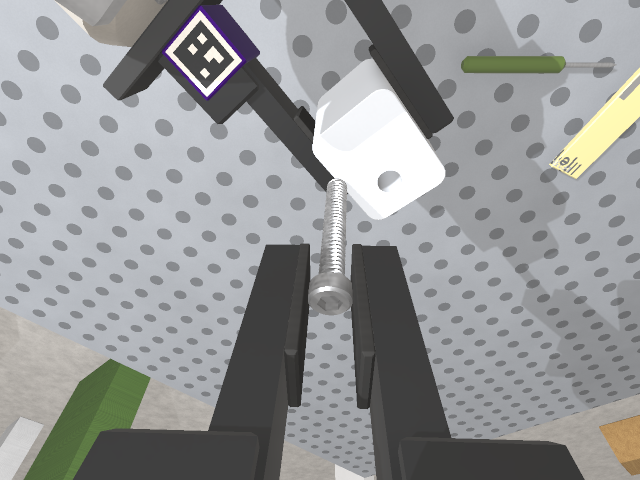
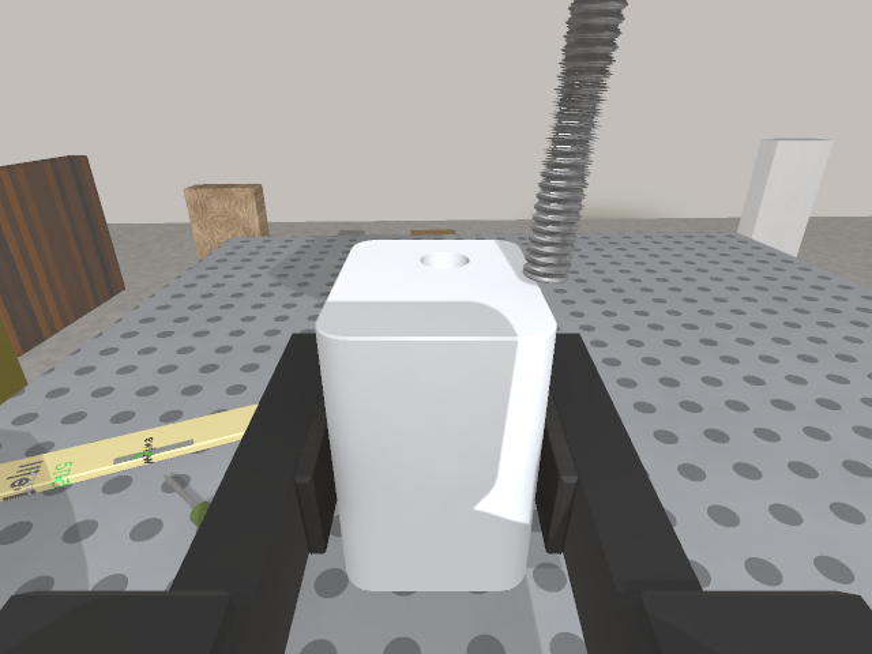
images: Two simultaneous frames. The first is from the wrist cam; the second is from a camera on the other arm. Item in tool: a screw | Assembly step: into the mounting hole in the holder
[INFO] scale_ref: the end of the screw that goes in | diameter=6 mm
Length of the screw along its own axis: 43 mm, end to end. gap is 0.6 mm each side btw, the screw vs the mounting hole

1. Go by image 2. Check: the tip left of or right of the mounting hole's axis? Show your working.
Tip at (544, 276), mounting hole at (444, 260)
Gap along the axis ≈ 0.8 mm
Pushed straight in, it lands at (544, 282)
Its miss has a component of 100.2 px right
Scale that way ≈ 7.4 px/mm
Offset = 100.2 / 7.4 = 13.5 mm
Answer: Right

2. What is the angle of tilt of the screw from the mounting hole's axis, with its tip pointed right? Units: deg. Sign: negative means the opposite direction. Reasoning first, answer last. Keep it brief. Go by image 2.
Tip at (544, 276)
20 mm back along its center line: (578, 104)
If it were straight, that would be at (563, 104)
The difference has a component of 16.2 px right
At about 9.33 px/mm, that's 16.2 / 9.33 = 1.7 mm
Its rear end leans asin(1.7 / 20) = 5° that way, so its tip points left
Answer: -5

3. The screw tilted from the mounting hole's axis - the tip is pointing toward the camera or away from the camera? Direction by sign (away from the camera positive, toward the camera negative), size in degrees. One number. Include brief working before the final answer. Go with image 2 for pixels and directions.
If it were straight, the screw would be seen about 69° from end-on
It's seen about 73° from end-on
Its rear end leans 73 - 69 = 4° away from the camera, so its tip points toward the camera
Answer: -4

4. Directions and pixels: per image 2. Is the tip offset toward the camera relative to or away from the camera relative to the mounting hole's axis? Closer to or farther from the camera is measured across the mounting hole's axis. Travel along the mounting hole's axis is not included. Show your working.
Image 2: tip at (544, 276), mounting hole at (444, 260)
Image 1: tip at (337, 186), mounting hole at (389, 181)
Let g be the gap along the axis, d the offset away from image 2's camera, and s the offset to the right in image 2
s ≈ 13.5 mm
In image 2 it looks -2.0 mm out along the axis: 0.94 g + 0.33 d - 0.03 s = -2.0
In image 1 it looks -2.9 mm out along the axis: 0.48 g + 0.85 d + 0.2 s = -2.9
Solving: g = 0.8 mm, d = -7.0 mm
Answer: Toward

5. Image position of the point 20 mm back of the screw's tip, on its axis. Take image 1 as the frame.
(334, 231)

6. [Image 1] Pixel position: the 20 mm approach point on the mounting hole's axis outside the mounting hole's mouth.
(399, 219)

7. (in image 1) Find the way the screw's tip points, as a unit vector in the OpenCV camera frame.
[0.07, -0.67, 0.74]

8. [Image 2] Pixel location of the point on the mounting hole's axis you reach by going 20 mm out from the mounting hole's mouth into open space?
(446, 107)

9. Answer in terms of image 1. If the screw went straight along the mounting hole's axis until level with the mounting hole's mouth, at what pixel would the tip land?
(337, 185)
